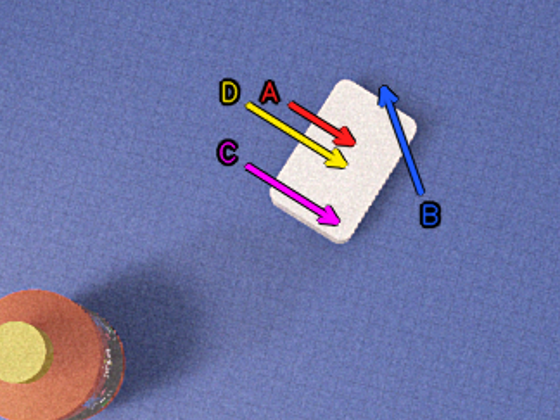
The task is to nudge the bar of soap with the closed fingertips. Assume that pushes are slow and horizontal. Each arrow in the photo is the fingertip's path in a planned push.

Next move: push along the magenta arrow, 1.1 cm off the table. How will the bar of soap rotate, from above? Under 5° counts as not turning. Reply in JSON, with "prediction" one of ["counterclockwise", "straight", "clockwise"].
{"prediction": "counterclockwise"}

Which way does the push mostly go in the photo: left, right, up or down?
right

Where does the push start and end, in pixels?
From [248, 166] to [335, 221]
